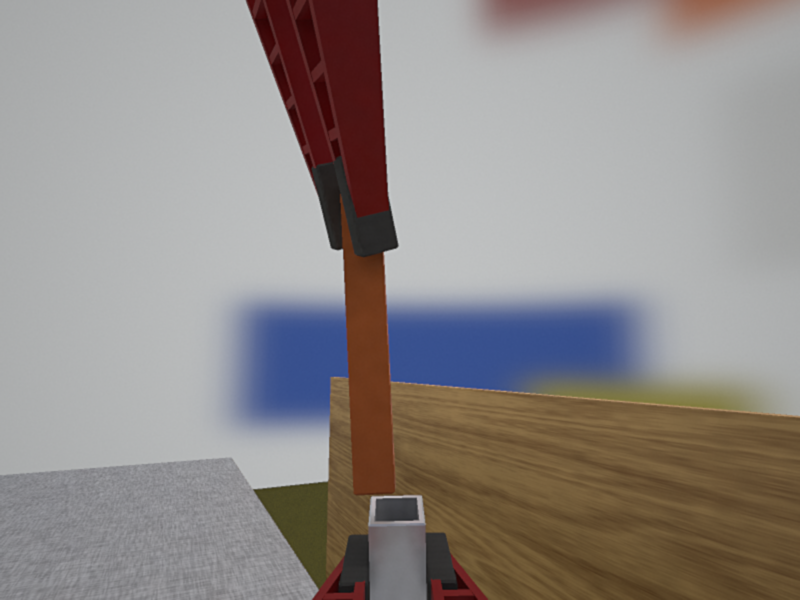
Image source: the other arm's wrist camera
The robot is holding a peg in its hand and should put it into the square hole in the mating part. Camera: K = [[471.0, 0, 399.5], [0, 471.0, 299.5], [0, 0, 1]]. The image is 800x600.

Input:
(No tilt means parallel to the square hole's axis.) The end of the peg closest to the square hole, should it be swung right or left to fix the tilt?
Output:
It should be swung left.
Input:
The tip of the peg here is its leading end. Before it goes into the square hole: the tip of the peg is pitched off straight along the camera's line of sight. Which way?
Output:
Toward the lens
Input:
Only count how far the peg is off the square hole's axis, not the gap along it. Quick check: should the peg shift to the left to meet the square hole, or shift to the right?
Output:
It should shift to the right.
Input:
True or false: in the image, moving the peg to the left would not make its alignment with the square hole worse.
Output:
False
